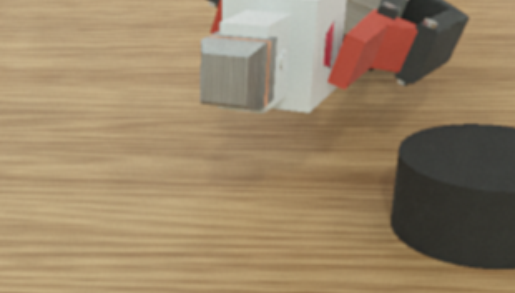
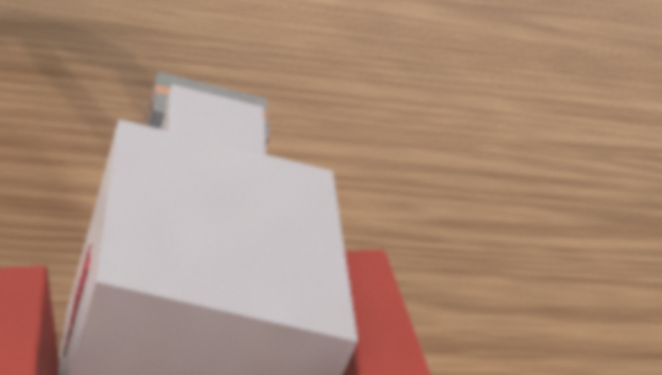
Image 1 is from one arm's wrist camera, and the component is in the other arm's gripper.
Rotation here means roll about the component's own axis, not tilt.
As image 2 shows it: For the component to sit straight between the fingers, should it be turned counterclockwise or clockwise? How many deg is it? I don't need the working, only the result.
Counterclockwise, 17°
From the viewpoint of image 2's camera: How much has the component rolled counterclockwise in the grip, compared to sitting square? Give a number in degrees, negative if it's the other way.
-17
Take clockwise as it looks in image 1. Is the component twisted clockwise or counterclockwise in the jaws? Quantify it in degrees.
Counterclockwise, 17°
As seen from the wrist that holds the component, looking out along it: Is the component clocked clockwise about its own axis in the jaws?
Yes
